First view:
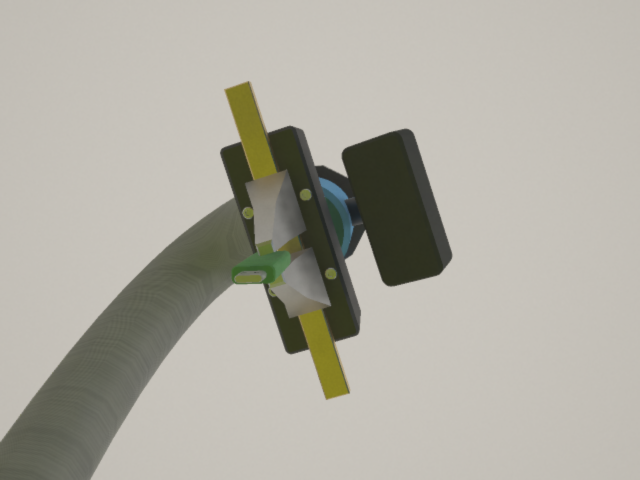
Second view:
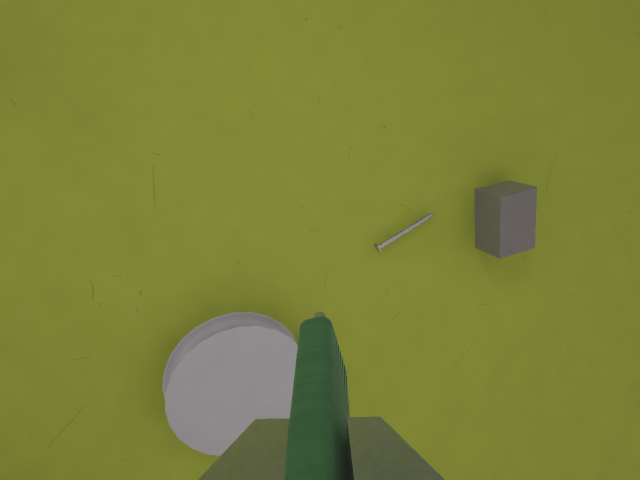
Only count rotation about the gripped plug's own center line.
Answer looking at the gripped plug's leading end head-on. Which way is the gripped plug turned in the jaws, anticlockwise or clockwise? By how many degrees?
15 deg clockwise
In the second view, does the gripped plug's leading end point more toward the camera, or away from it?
away
